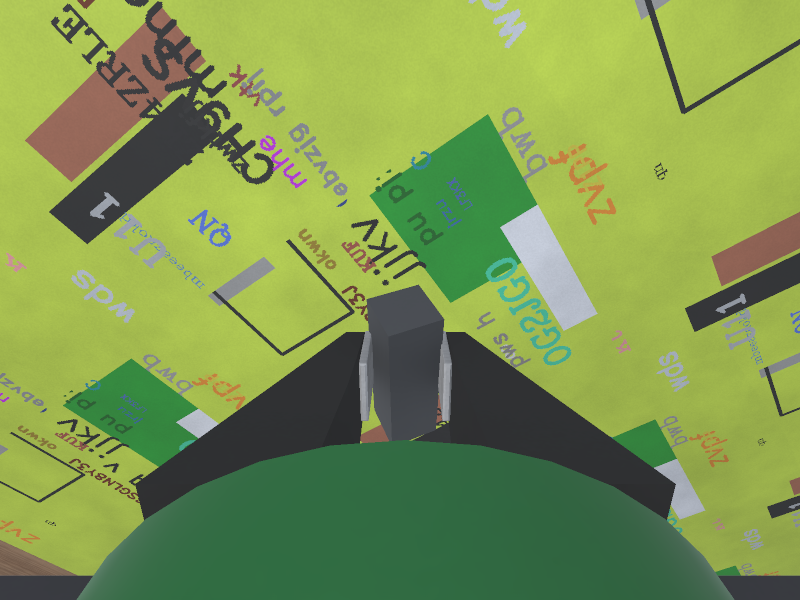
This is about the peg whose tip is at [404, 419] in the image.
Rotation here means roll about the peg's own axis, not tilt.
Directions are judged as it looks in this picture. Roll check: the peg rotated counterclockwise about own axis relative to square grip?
yes
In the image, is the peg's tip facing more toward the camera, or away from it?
away
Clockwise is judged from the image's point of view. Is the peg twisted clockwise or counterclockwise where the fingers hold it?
counterclockwise
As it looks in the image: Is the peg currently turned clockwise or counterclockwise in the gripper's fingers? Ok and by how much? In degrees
23.9° counterclockwise
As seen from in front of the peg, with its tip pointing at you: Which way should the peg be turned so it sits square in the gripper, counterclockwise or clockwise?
counterclockwise
